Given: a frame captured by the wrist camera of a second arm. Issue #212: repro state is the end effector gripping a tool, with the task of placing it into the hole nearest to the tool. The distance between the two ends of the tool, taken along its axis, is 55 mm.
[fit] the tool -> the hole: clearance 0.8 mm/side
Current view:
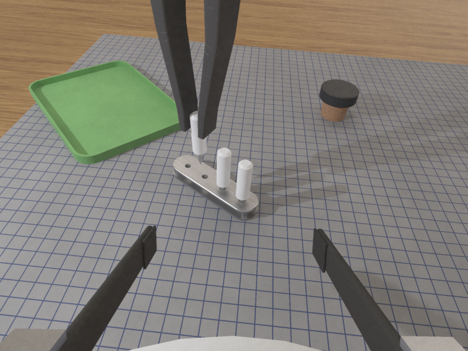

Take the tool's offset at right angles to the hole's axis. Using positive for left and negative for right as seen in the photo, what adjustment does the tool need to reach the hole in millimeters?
-3.5 mm

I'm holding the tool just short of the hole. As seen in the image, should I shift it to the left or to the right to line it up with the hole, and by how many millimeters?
To the right, 3.5 mm

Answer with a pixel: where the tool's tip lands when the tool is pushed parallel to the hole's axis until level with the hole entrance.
[201, 180]

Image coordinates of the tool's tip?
[200, 164]

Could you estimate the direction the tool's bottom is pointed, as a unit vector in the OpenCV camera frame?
[-0.02, 0.68, 0.73]

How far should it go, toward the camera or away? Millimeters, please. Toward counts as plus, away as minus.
-4.8 mm

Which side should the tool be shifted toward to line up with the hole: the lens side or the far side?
the far side

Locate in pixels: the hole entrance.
[204, 176]

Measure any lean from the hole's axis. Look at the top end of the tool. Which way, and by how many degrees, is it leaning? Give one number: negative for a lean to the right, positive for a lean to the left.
+2°

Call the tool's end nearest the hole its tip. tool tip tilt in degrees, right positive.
2

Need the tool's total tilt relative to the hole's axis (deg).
3°
